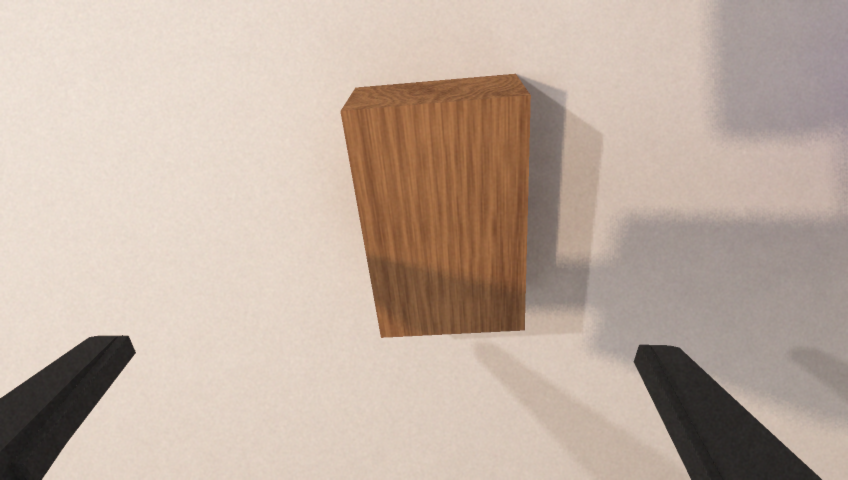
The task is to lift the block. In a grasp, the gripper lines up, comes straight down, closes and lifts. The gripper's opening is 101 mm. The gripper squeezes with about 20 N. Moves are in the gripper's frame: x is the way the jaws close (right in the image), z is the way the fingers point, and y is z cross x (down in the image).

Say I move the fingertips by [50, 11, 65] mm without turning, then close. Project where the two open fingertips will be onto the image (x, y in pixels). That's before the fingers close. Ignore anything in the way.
[401, 234] and [709, 238]

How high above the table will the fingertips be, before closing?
16 mm

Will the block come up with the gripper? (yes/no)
no
